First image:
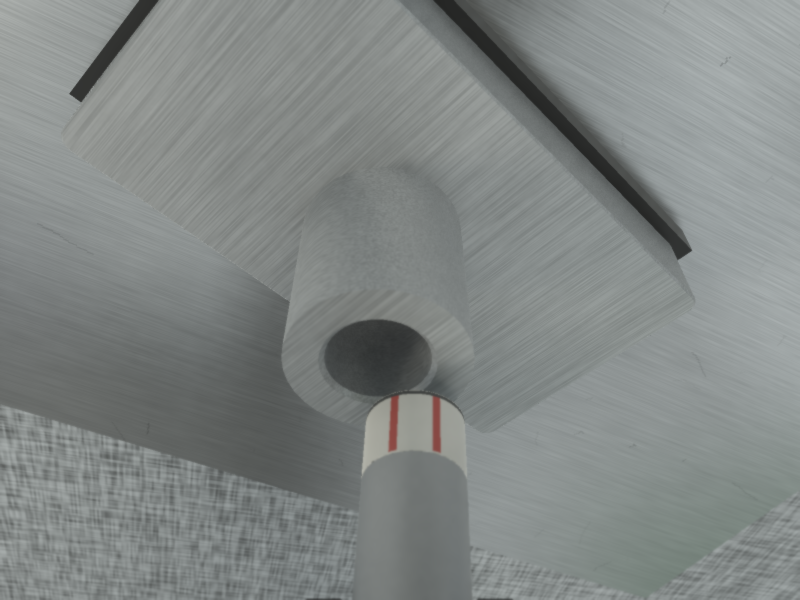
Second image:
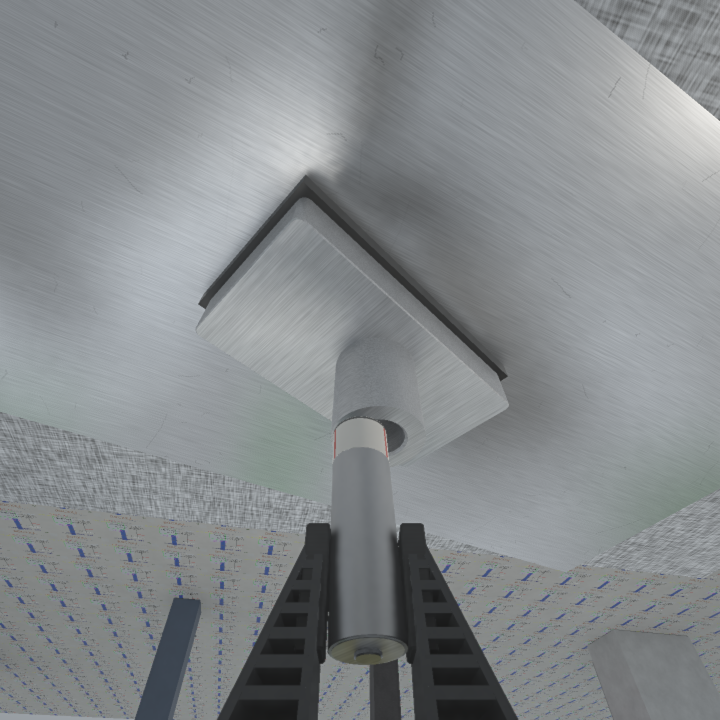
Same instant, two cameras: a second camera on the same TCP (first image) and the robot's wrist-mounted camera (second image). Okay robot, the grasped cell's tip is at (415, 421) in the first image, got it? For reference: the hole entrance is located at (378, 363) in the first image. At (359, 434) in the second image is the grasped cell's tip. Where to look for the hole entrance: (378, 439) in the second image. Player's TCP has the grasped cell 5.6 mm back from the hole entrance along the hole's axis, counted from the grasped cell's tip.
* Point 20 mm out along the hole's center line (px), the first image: (375, 450)
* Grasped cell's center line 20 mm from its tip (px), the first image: (413, 515)
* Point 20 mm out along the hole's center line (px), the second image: (380, 486)
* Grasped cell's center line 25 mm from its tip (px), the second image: (362, 496)
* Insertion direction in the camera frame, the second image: [0.00, -0.63, 0.78]
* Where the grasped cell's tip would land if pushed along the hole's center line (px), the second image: (359, 422)
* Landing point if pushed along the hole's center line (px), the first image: (414, 399)
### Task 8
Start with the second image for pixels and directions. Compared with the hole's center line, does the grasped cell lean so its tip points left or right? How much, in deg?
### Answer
2° left
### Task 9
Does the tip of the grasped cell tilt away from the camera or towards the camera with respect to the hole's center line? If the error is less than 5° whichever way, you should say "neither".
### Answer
neither
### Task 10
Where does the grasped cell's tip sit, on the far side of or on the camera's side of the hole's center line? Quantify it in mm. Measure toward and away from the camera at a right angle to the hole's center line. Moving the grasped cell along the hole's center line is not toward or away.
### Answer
9.7 mm to the camera's side
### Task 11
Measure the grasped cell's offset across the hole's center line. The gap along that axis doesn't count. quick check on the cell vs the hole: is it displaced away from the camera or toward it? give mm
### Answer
toward the camera, 9.7 mm
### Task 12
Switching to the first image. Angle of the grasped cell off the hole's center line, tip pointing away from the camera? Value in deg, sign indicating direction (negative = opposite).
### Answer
-1
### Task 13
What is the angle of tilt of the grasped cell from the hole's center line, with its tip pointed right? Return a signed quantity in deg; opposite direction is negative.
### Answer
2
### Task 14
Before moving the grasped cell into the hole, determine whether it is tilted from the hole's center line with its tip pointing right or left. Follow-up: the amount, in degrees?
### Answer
2° right
